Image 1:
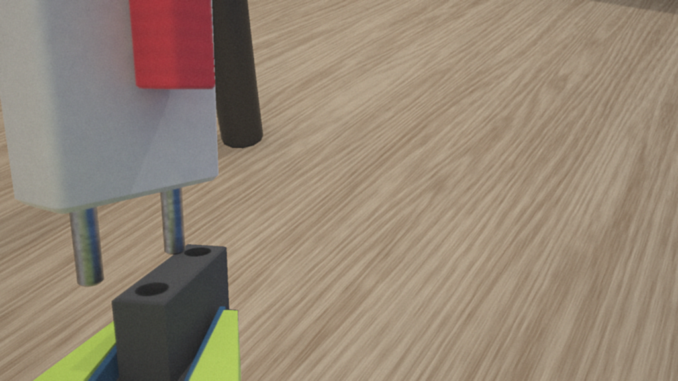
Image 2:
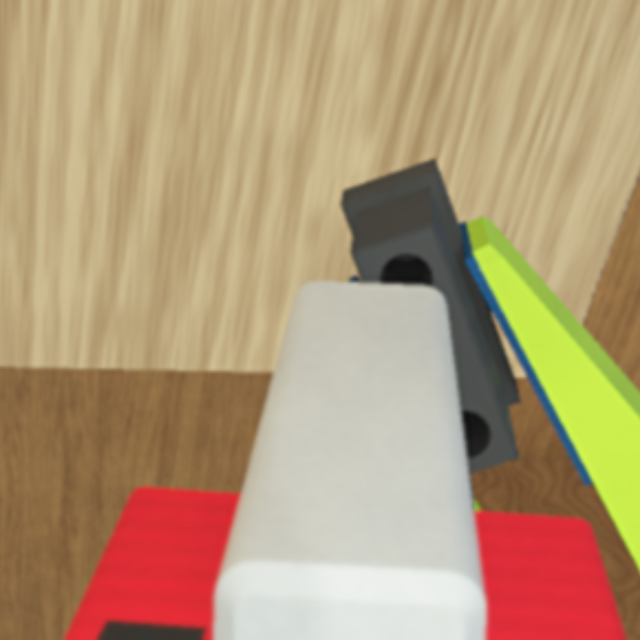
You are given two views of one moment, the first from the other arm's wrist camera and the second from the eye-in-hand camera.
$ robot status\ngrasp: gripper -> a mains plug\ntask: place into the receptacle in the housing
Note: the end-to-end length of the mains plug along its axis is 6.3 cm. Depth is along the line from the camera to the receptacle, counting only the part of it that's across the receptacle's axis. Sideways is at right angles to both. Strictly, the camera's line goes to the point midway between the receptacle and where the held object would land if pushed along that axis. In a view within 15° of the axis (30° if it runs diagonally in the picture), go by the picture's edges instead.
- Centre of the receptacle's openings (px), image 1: [177, 268]
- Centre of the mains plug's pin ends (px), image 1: [136, 266]
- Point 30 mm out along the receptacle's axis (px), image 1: [166, 115]
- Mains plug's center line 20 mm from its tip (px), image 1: [128, 167]
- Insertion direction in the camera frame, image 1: [-0.01, 0.97, 0.23]
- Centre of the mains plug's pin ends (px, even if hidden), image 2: [367, 387]
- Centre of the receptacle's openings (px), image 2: [436, 357]
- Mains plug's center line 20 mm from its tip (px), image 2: [361, 477]
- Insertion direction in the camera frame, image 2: [0.03, -0.18, 0.98]
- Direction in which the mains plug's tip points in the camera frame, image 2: [0.03, -0.17, 0.98]
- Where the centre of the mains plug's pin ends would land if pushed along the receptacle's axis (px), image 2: [367, 386]
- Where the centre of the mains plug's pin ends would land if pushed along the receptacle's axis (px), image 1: [136, 267]
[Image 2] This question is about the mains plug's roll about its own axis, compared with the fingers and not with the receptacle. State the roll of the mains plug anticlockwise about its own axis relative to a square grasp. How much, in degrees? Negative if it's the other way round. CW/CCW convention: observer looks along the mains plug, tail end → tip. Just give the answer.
+1
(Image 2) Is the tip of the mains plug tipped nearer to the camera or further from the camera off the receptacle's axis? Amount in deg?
0°
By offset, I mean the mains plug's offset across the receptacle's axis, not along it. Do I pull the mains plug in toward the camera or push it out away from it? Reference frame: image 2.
Pull it in toward the camera, 3 mm.
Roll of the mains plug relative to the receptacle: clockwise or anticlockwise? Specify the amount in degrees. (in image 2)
23° clockwise
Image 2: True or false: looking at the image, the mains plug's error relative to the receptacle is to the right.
False
